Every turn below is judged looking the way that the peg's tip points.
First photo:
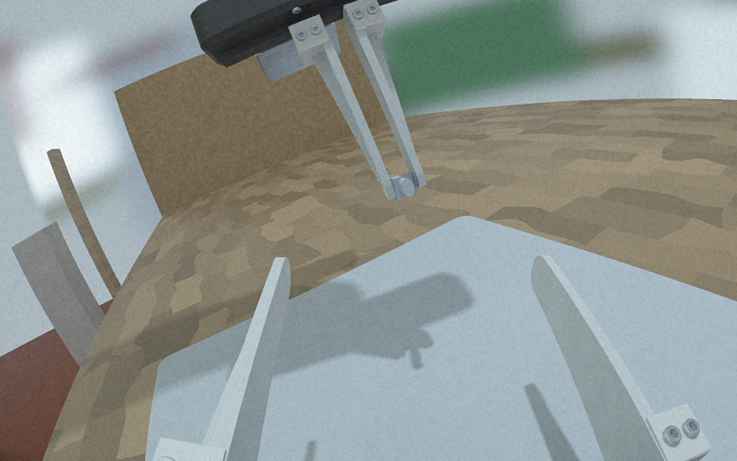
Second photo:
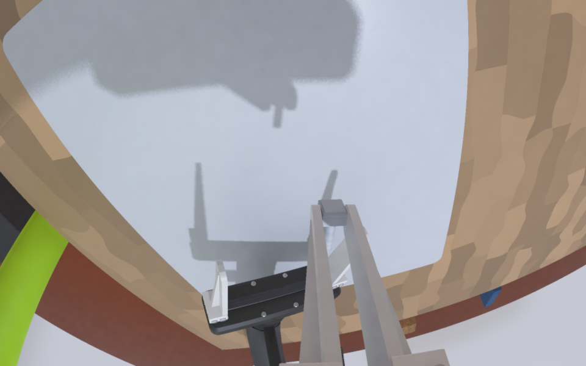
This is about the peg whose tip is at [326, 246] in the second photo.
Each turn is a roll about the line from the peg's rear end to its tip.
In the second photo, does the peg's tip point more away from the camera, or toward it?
Away
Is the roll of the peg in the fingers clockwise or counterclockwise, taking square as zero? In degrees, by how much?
Counterclockwise, 7 degrees
